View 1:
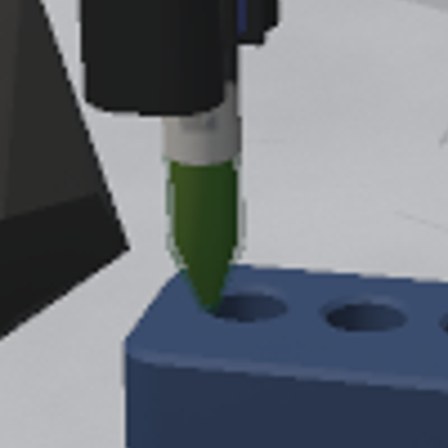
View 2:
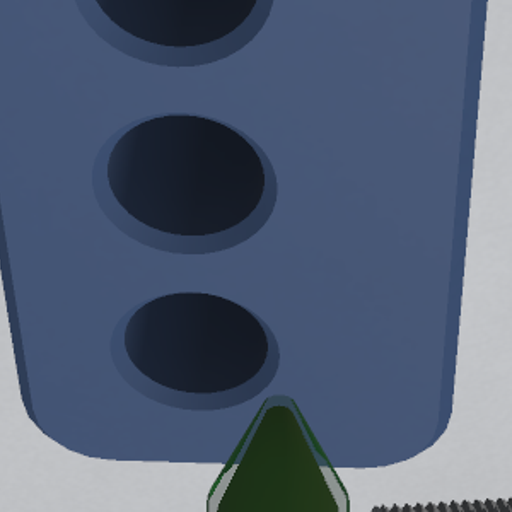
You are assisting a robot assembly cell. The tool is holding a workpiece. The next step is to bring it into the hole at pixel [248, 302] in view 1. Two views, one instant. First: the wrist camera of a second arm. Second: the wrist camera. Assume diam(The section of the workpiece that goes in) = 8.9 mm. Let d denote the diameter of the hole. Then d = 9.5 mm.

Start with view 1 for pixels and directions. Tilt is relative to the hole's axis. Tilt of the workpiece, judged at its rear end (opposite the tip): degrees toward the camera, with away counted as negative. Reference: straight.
2°

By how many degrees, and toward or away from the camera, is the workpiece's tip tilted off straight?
2 degrees, away from the camera.

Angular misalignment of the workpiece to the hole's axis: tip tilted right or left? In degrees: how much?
1° right

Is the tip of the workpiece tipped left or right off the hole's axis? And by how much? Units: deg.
1° right

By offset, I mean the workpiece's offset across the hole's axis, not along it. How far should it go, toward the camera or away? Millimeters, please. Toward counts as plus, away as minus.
-4.5 mm

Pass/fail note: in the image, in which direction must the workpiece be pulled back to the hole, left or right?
Right

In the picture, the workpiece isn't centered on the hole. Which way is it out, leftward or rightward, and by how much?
Leftward, 4.7 mm
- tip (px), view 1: (208, 308)
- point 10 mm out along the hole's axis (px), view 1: (246, 225)
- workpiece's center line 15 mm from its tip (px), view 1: (204, 191)
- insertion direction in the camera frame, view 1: [0.02, 0.93, 0.37]
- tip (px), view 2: (279, 406)
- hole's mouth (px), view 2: (194, 353)
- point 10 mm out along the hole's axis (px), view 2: (179, 474)
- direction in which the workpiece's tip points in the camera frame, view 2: [0.00, -0.61, 0.79]
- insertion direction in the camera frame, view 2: [0.04, -0.61, 0.79]
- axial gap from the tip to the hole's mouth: 1.4 mm
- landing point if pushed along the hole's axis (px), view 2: (280, 390)
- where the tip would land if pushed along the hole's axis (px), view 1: (209, 318)

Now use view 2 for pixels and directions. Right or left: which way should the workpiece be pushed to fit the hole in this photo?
It should be pushed to the left.

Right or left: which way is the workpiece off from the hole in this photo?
It's off to the right.
